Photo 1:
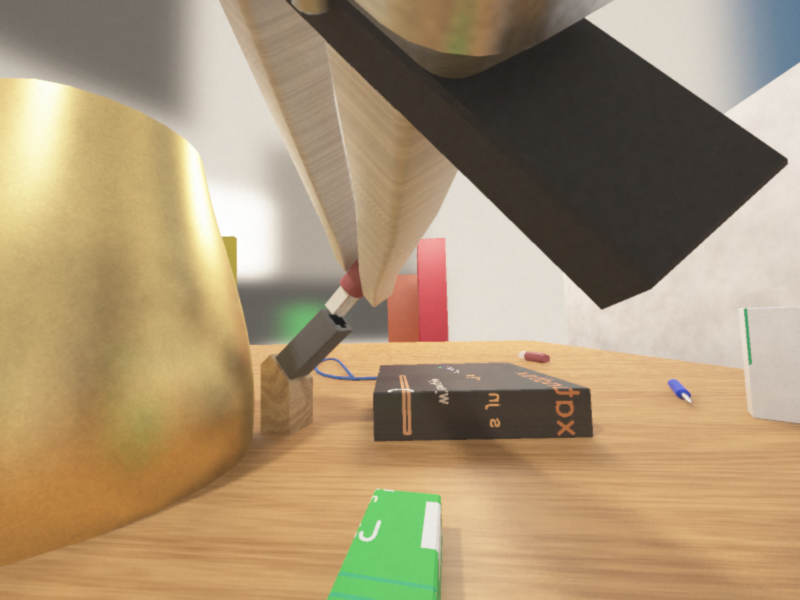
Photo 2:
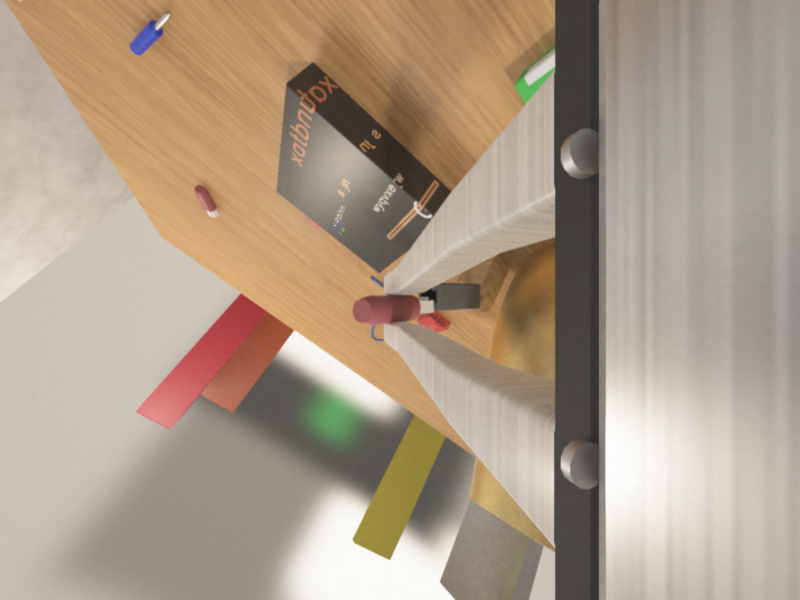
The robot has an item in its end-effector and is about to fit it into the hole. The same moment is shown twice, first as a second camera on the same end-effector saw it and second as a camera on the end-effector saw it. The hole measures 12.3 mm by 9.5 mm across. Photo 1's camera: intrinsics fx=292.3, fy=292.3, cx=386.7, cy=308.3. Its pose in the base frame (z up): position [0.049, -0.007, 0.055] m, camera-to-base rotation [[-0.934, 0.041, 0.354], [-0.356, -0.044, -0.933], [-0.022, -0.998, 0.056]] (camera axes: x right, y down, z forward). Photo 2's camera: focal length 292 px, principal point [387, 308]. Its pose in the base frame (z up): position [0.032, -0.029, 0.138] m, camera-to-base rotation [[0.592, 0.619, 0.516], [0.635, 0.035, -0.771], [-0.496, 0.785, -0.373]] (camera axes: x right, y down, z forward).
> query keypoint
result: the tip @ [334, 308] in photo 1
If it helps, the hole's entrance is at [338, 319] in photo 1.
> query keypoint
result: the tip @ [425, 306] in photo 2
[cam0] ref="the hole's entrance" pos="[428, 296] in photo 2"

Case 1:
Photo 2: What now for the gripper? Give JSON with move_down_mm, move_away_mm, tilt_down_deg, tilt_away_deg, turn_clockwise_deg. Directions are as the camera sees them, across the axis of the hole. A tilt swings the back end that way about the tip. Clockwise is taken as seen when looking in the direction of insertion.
{"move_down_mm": -5.5, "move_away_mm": -0.2, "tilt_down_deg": 0, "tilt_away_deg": 8, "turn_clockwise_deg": 2}
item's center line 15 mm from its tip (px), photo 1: [351, 289]
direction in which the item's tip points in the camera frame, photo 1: [-0.64, 0.68, 0.36]
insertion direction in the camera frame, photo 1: [-0.70, 0.68, 0.23]
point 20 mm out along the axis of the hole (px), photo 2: [402, 297]
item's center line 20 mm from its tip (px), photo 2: [403, 308]
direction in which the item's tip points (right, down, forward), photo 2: [0.67, -0.05, 0.74]
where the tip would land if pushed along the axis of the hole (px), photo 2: [428, 306]
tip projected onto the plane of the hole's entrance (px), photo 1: [332, 311]
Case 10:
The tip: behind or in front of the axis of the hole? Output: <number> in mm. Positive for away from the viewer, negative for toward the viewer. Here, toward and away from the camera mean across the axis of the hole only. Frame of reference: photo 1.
2
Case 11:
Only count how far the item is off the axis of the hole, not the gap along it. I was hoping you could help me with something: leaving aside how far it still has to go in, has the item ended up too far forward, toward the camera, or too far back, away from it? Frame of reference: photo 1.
back
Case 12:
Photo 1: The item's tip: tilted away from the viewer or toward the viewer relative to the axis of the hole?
away
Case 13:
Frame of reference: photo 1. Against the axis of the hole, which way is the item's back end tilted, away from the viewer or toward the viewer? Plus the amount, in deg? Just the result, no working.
7.6 deg toward
